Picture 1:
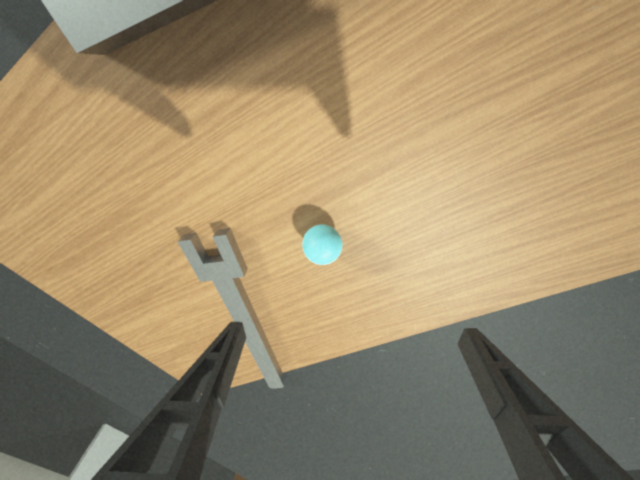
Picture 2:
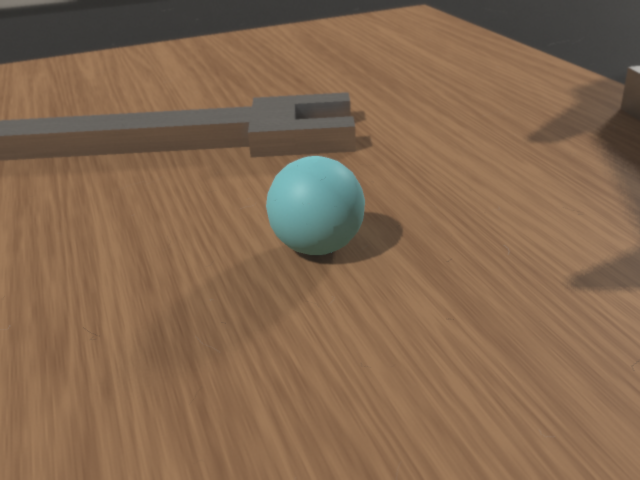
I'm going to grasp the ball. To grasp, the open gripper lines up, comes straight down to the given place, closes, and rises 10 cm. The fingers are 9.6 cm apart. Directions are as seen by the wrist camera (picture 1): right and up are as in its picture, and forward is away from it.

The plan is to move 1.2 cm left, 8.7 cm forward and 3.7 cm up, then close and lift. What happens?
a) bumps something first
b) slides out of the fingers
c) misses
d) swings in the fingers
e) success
e

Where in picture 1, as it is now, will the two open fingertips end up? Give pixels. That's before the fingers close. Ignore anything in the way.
(262, 244) and (384, 246)

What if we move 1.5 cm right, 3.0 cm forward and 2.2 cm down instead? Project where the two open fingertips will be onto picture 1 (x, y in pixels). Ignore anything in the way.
(286, 349) and (458, 355)

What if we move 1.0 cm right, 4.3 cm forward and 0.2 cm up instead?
(280, 302) and (438, 306)

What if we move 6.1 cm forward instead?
(270, 299) and (411, 302)

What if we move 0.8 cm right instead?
(262, 329) and (479, 335)

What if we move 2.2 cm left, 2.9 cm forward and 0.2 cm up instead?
(220, 308) and (391, 313)

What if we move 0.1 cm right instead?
(247, 329) and (463, 335)

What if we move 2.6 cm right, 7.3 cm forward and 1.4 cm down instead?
(309, 314) and (441, 318)
